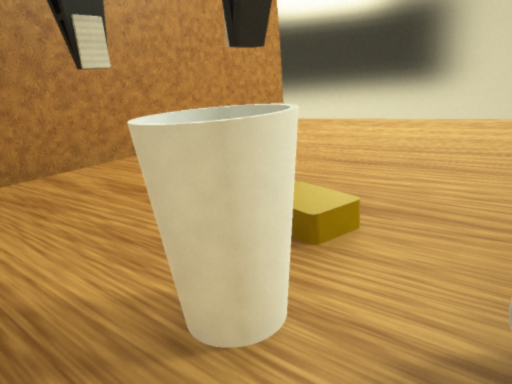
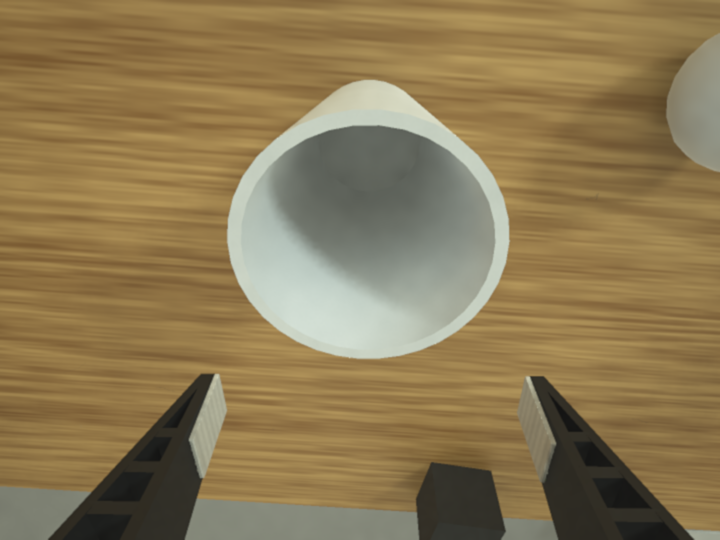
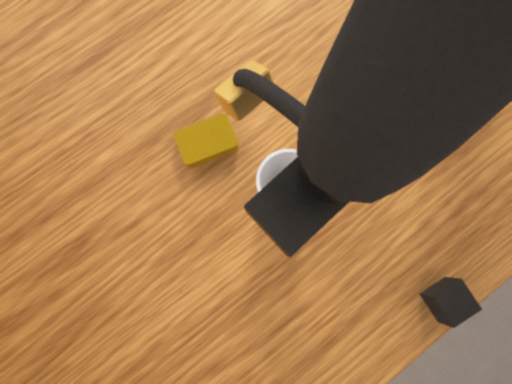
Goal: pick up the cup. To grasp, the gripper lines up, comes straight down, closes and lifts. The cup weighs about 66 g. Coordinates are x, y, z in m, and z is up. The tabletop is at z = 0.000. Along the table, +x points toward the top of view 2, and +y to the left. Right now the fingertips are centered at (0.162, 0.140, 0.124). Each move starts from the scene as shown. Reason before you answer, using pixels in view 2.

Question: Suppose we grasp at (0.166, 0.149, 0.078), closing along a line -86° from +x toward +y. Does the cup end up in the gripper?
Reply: Open fingertips: (232, 287) and (458, 277)
Their height above the table: 0.078 m
Way in: a finger hits the cup at (472, 302).
Answer: No.

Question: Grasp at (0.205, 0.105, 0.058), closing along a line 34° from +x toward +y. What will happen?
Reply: Open fingertips: (426, 42) and (531, 236)
Their height above the table: 0.058 m
Way in: clear.
The fingers overlap it by 0.043 m from their tips.
They only catch its edge, so the first finger pushes it aside.
Answer: A finger catches its edge, and pushes it aside.
